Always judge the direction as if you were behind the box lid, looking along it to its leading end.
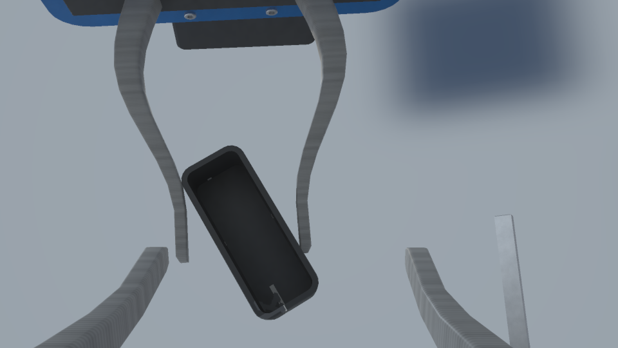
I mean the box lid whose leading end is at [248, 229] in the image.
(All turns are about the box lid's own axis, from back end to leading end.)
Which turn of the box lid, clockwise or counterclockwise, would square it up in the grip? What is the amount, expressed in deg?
counterclockwise, 26°
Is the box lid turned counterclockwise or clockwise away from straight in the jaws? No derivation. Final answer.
clockwise
